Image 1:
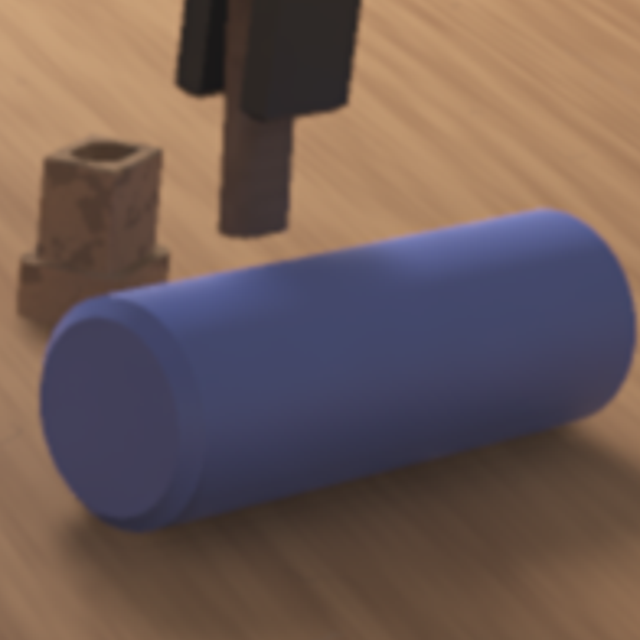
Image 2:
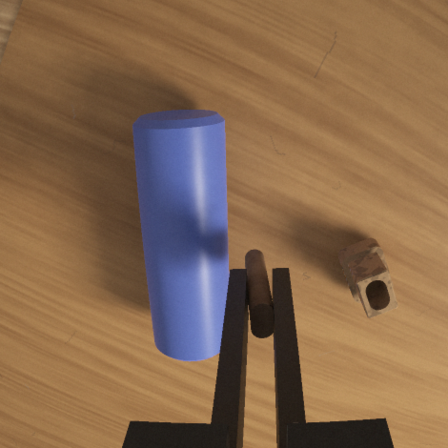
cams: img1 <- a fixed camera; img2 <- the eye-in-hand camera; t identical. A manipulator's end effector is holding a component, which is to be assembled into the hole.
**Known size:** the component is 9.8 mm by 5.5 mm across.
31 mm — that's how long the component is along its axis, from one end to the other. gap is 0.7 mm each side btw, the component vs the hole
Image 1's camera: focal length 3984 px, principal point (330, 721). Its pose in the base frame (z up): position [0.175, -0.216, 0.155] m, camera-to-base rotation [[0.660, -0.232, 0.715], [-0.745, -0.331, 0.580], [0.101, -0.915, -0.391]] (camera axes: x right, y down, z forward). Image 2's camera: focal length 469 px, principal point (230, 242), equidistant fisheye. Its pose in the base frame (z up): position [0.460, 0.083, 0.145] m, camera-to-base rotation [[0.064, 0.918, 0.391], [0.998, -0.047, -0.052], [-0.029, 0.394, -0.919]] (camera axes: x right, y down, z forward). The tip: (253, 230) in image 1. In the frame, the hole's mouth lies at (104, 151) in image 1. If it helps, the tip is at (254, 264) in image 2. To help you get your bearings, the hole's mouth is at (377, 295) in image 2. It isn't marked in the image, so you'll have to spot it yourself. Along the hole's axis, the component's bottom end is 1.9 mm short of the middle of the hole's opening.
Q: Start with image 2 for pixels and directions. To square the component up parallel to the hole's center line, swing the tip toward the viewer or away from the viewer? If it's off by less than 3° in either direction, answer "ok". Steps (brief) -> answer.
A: If it were straight, the component would be seen about 26° from end-on
It's seen about 25° from end-on
Its back end leans 26 - 25 = 1° toward the viewer, so its tip points away from the viewer
Answer: ok
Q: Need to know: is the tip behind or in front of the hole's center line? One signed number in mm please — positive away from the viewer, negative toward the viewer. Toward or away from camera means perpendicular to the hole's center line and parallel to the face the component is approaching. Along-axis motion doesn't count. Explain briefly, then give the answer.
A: Image 2: tip at (254, 264), hole at (377, 295)
Image 1: tip at (253, 230), hole at (104, 151)
Let g be the gap along the axis, d the offset away from image 2's camera, and s the offset to the right in image 2
s ≈ -32.9 mm
In image 2 it looks -23.7 mm out along the axis: 0.55 g + 0.82 d + 0.17 s = -23.7
In image 1 it looks -7.7 mm out along the axis: 0.96 g + 0.23 d + 0.12 s = -7.7
Solving: g = 1.6 mm, d = -23.2 mm
Answer: -23.2
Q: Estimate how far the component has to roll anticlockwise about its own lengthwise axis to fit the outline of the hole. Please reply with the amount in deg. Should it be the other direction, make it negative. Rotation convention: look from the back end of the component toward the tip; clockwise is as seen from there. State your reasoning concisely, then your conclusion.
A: Across its tip, its midline runs from (245, 265) to (264, 264)
Matched to the hole, that would run from (245, 268) to (263, 261)
So it's rolled about 21° clockwise
Answer: 21
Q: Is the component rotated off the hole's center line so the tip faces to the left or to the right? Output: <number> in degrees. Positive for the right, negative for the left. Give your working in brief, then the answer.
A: Tip at (254, 264)
30 mm back along its center line: (262, 318)
If it were straight, that would be at (256, 320)
The difference has a component of 5.9 px to the right
At about 4.27 px/mm, that's 5.9 / 4.27 = 1.4 mm
Its back end leans asin(1.4 / 30) = 3° that way, so its tip points to the left
Answer: -3
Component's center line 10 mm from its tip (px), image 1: (257, 148)
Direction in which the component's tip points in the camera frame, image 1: [-0.06, 0.92, 0.38]
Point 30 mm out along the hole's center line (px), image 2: (405, 352)
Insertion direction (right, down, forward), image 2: [0.03, -0.39, 0.92]
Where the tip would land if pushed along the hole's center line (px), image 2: (254, 261)
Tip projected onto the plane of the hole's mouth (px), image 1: (251, 245)
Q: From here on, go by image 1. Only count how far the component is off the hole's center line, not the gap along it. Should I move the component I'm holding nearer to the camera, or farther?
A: I should move it farther.
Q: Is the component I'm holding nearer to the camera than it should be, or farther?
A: It's nearer than it should be.
